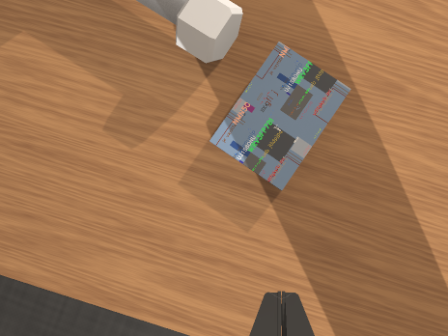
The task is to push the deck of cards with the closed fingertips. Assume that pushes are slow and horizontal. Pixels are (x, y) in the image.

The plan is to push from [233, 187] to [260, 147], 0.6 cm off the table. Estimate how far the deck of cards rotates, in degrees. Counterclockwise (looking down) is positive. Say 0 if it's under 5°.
0
